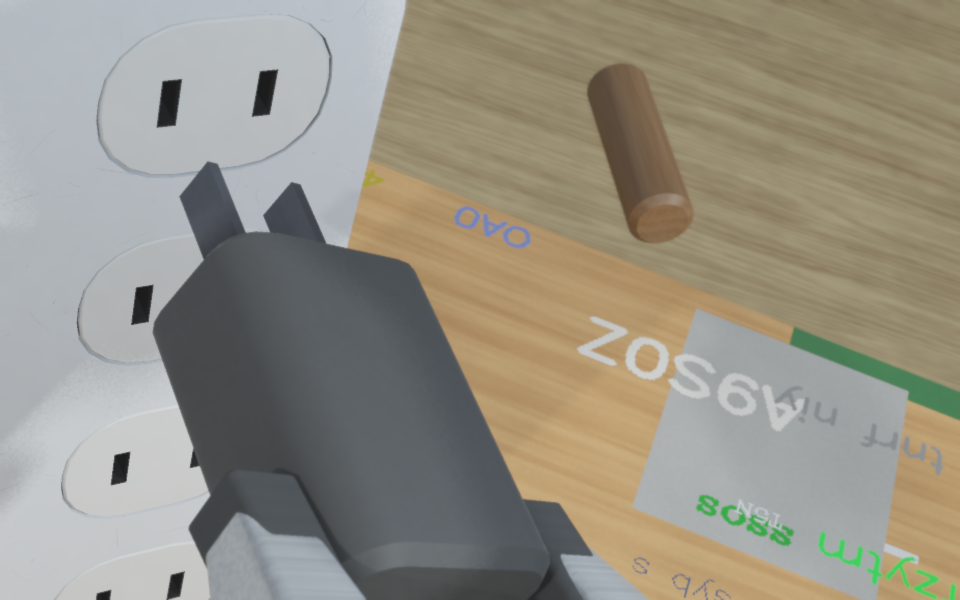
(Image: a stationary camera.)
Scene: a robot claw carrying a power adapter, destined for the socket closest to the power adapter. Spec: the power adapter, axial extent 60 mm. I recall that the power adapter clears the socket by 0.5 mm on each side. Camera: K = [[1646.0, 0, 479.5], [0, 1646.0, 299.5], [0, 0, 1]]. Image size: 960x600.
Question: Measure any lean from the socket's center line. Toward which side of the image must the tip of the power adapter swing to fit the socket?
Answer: Left
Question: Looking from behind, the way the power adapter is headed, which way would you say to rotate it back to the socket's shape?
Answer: Counterclockwise.
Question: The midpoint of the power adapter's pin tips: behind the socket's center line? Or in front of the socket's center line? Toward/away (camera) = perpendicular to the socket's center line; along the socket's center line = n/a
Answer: behind
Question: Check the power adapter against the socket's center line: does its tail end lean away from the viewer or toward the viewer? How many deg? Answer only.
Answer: away, 4 deg
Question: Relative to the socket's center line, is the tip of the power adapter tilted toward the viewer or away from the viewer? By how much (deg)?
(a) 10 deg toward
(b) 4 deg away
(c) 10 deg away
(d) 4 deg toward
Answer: d
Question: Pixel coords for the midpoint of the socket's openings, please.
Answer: (217, 98)
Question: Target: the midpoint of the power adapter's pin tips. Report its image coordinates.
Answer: (240, 187)
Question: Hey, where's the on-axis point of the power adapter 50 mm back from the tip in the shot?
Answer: (383, 534)
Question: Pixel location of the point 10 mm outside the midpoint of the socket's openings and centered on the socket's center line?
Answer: (246, 149)
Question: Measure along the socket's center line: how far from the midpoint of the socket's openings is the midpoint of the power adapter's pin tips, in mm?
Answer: 13 mm
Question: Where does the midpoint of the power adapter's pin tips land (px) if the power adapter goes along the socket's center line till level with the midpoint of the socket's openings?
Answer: (202, 119)
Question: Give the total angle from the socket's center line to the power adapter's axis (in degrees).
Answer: 7 deg
